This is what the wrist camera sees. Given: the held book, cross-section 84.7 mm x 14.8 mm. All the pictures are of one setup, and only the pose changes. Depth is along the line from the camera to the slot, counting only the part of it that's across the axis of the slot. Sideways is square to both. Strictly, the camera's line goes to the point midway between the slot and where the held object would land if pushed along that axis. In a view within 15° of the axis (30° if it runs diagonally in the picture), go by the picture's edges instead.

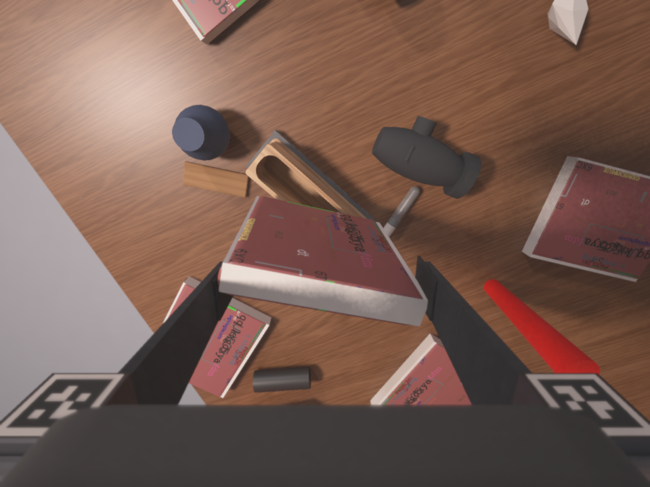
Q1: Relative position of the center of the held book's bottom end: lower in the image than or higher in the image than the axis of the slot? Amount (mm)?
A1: Lower, 6 mm

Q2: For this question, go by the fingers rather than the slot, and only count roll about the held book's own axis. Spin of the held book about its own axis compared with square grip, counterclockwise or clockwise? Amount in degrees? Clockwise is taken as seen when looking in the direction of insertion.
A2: Clockwise, 14°

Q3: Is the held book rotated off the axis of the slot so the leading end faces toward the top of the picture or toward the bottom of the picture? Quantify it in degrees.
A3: Up, 2°

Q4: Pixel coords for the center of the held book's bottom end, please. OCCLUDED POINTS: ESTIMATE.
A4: x=316, y=218

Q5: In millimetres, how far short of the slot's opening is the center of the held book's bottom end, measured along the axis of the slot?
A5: Can't tell exactly when looking along the axis: roughly 0 to 20 mm. A look from the side would settle it.

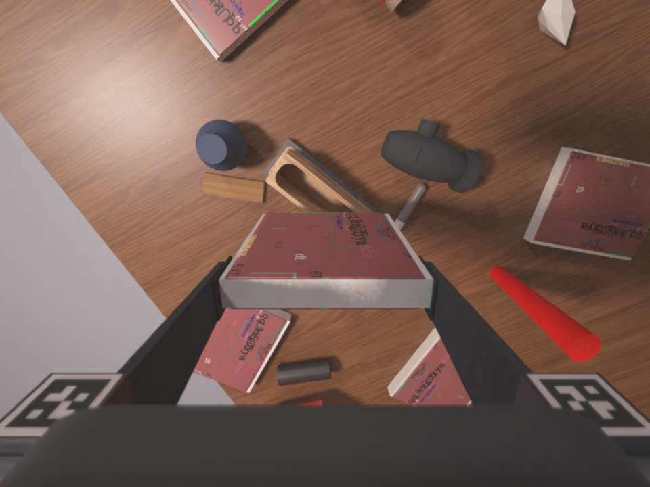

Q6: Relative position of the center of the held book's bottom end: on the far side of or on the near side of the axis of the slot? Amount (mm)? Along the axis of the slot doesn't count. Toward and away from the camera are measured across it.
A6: Far side, 3 mm

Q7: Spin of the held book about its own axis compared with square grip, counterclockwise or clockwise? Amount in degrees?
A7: 0°

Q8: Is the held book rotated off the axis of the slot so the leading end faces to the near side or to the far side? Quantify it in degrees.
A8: Far side, 1°

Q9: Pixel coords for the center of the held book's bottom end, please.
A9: x=324, y=223

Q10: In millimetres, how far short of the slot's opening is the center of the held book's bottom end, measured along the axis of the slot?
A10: Can't tell exactly when looking along the axis: roughly 10 to 36 mm. A look from the side would settle it.

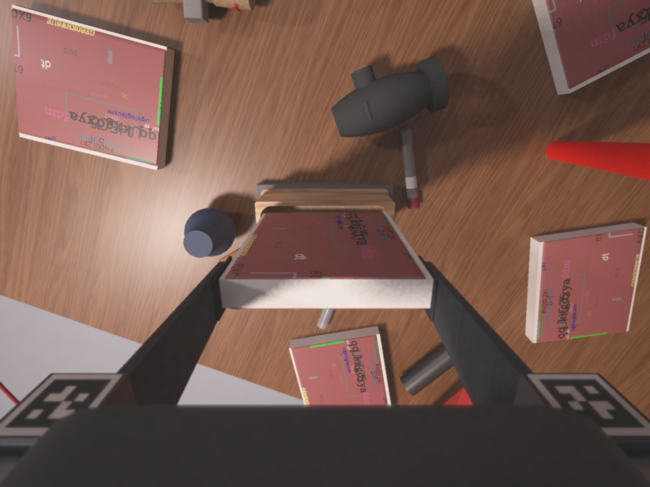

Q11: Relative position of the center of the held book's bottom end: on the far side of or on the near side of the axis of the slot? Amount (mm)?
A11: 0 mm

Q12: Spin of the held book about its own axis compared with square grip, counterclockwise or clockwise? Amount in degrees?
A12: 0°

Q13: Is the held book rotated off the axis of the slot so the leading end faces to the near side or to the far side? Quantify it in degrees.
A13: 0°

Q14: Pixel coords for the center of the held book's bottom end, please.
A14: x=324, y=223

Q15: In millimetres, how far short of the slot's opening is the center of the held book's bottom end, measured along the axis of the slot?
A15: Can't tell exactly from this far: roughly 0 to 14 mm. A closer look would settle it.

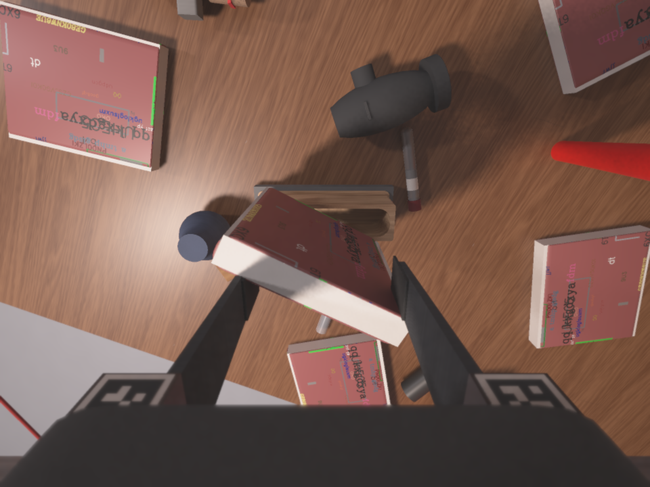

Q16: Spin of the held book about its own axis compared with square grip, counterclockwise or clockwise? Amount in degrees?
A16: Clockwise, 27°

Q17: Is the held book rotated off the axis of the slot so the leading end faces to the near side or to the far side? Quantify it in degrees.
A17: 0°

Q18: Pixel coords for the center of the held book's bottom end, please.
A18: x=319, y=223

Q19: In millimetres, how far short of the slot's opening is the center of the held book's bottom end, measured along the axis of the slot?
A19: 0 mm

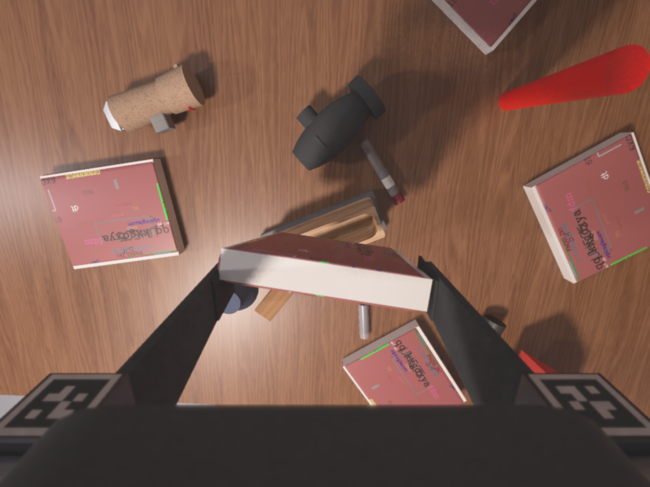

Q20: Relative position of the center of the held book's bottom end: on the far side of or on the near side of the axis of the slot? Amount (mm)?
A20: Near side, 5 mm

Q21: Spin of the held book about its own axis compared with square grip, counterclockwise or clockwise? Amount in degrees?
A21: Clockwise, 8°

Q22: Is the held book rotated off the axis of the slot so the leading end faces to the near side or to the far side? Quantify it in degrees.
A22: Far side, 10°

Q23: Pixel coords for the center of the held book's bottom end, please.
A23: x=333, y=250

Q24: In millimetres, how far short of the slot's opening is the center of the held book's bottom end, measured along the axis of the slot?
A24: Can't tell exactly from this far: roughly 10 to 37 mm. A closer look would settle it.

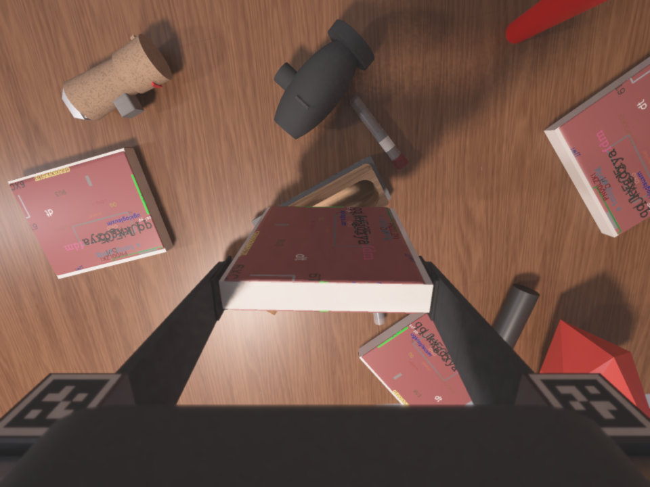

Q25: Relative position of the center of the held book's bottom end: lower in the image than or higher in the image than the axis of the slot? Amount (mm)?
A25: Higher, 3 mm

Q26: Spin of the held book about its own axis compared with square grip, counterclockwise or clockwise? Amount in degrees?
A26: 0°

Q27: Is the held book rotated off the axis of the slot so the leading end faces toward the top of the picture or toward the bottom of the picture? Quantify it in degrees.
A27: Up, 6°

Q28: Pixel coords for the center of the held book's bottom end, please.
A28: x=329, y=217

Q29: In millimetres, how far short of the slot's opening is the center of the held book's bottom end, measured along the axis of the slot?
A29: Can't tell exactly when looking along the axis: roughly 0 to 11 mm. A look from the side would settle it.

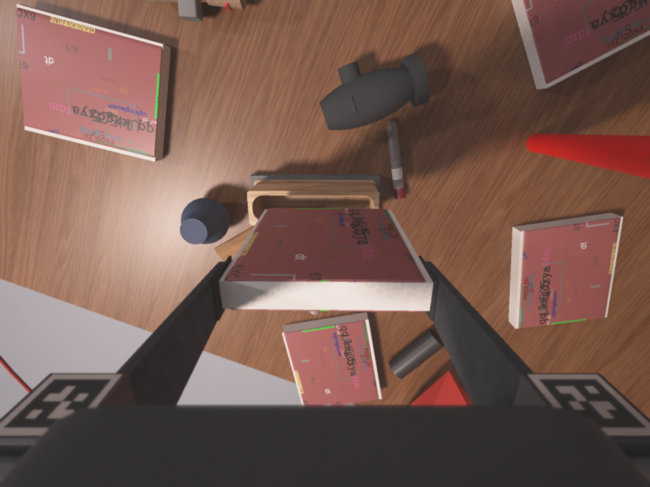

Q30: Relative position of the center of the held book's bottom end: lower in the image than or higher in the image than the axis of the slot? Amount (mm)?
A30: Lower, 1 mm

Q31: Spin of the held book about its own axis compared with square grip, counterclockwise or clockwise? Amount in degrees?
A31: 0°

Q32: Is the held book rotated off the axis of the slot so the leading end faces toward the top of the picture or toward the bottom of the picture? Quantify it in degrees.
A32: Up, 2°

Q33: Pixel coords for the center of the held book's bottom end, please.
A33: x=327, y=218

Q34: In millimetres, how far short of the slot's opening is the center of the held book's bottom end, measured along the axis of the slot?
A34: Can't tell exactly when looking along the axis: roughly 5 to 30 mm. A look from the side would settle it.

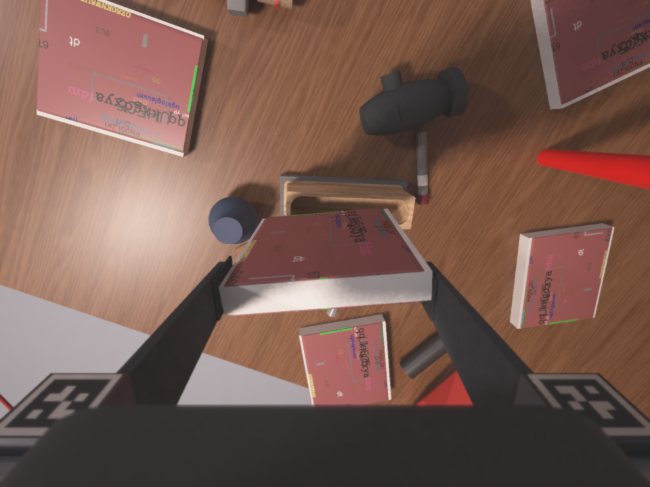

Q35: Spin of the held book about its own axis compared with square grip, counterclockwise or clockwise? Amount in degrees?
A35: Counterclockwise, 5°

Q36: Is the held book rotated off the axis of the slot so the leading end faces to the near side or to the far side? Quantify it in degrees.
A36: Far side, 3°

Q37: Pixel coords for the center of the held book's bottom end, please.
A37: x=324, y=223

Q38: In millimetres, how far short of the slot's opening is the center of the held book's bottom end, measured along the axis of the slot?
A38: 23 mm
